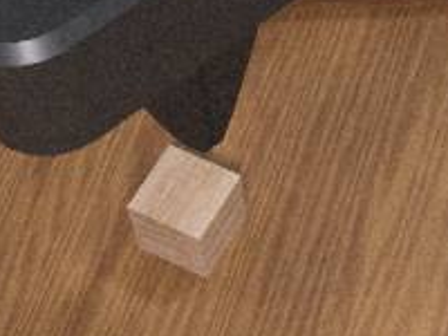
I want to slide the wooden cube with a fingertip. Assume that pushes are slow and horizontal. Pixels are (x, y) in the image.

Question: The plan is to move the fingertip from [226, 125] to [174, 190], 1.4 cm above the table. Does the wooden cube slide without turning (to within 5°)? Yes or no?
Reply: No
